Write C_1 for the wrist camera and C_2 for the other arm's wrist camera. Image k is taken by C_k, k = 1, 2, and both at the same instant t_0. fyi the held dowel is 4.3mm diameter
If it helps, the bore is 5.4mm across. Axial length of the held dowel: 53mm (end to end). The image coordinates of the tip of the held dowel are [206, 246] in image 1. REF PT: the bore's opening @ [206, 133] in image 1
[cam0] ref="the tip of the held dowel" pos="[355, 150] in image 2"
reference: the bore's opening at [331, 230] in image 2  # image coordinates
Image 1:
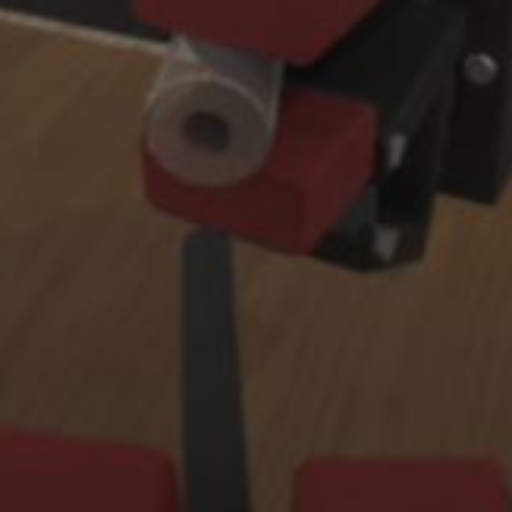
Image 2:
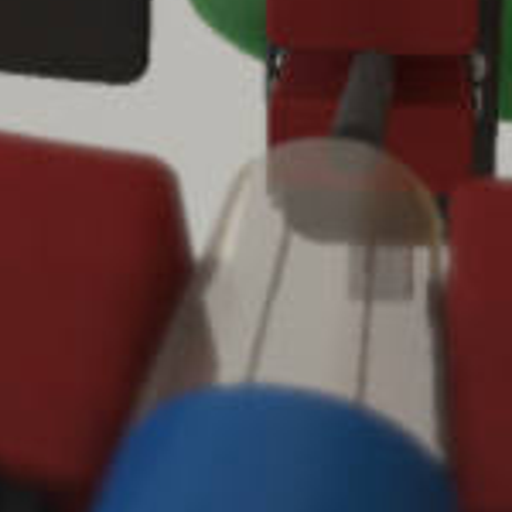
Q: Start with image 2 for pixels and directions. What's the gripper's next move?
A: Swing the held dowel's rear end 8 deg toward the viewer, pivoting on its leading end. Move the held dowel 1 mm to the left and 2 mm toward the viewer. Then push it straight in.
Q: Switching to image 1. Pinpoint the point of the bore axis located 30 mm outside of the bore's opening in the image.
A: [156, 335]
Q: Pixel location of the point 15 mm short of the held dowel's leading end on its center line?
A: [210, 369]
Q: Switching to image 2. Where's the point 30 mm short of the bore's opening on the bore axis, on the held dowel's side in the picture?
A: [359, 72]
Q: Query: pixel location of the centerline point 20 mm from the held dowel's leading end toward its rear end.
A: [368, 94]
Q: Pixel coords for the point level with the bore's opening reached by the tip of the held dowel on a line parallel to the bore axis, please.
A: [338, 261]
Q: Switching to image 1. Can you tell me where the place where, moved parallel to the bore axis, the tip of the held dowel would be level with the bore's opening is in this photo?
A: [229, 138]
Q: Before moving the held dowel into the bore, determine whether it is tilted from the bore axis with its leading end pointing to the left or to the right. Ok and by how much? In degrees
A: 8 deg left
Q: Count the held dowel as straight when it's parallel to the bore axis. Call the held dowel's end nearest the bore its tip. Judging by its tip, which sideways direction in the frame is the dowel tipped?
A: Left
